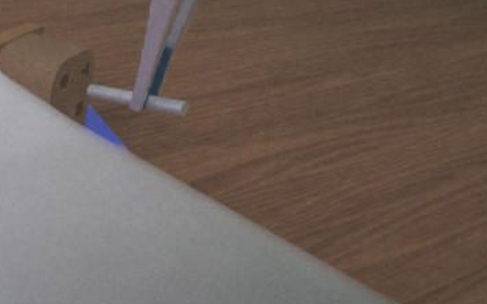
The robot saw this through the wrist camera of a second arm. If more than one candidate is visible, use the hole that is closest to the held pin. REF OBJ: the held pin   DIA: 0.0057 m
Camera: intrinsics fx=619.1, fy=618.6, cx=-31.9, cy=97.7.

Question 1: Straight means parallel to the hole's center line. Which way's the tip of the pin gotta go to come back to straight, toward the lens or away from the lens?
Toward
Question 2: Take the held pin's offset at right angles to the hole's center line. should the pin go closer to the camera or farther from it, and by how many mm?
closer to the camera, 3.4 mm
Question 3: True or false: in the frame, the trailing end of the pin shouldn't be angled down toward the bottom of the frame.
False
